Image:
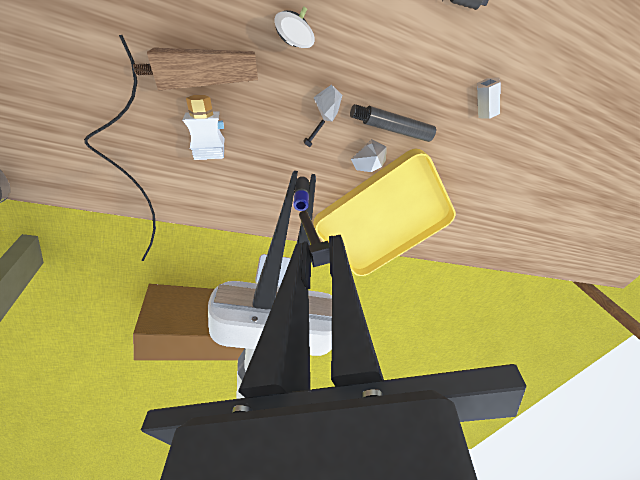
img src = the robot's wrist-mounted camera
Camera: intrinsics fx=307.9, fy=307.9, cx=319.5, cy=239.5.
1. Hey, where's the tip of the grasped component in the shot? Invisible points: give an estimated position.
[303, 213]

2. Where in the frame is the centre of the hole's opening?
[300, 205]

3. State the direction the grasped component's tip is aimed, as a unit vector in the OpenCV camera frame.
[-0.27, -0.60, 0.75]

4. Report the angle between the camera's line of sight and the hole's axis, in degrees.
37°

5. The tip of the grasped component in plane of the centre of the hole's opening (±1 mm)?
No

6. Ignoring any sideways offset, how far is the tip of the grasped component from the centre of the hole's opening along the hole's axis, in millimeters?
5 mm

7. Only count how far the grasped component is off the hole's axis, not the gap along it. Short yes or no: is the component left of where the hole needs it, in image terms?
No

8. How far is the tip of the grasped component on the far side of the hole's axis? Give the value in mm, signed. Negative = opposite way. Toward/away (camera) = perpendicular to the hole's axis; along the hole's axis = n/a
2

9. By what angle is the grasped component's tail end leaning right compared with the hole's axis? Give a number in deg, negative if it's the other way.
15

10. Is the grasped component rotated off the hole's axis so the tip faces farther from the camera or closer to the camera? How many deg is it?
Farther, 6°

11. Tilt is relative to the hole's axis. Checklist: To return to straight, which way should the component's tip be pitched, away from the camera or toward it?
The tip should be pitched 6° toward the camera.
